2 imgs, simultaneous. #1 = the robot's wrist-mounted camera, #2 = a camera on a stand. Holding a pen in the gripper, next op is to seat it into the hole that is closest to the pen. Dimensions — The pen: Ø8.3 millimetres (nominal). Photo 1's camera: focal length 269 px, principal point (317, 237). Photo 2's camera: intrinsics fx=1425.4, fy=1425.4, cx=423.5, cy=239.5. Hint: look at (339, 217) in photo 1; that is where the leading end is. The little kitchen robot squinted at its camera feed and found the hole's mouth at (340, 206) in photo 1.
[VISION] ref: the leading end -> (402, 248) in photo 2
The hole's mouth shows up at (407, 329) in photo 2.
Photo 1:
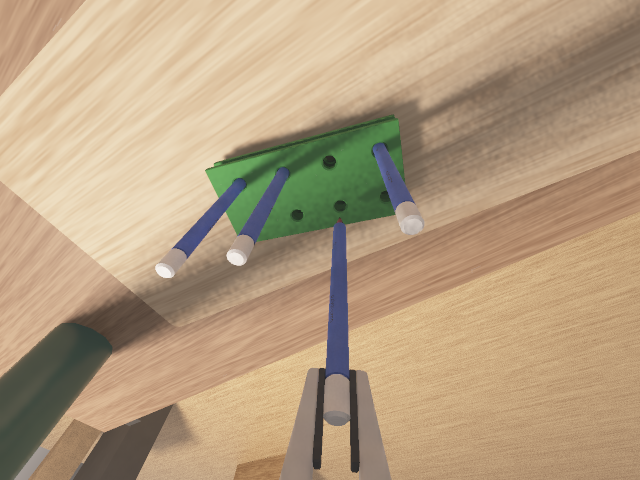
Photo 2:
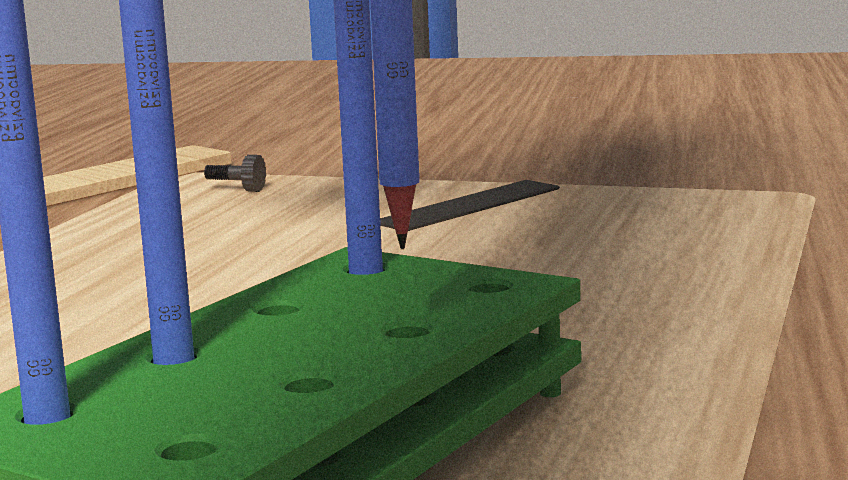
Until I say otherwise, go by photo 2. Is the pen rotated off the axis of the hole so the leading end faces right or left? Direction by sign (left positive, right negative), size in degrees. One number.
0
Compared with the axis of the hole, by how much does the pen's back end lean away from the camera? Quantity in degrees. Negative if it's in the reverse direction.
0
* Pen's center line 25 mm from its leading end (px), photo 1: (339, 236)
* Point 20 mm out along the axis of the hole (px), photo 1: (340, 219)
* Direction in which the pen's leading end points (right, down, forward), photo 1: [0.08, -0.54, 0.84]
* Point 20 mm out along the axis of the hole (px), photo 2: (402, 237)
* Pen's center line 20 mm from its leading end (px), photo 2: (398, 154)
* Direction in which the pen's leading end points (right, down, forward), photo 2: [0.04, 0.96, 0.26]
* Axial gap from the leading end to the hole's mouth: 18 mm
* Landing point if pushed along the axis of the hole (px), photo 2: (406, 329)
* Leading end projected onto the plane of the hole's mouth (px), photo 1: (340, 206)
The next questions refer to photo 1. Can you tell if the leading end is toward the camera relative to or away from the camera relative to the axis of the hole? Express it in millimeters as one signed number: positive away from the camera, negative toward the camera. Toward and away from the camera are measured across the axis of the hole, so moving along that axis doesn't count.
0
